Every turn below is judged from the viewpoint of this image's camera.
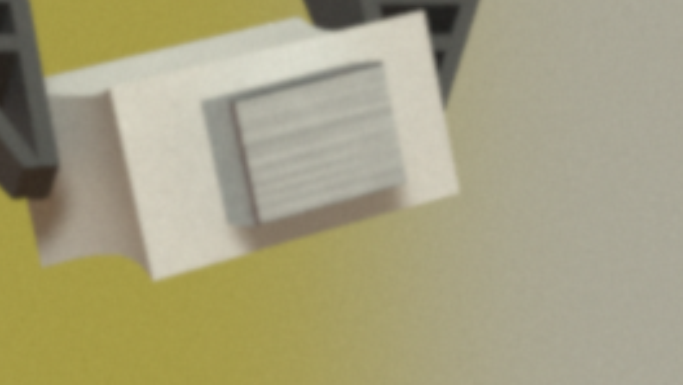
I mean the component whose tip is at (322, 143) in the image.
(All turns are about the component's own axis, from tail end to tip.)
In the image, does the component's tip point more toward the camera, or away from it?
toward

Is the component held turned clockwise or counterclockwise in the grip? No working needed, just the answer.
counterclockwise
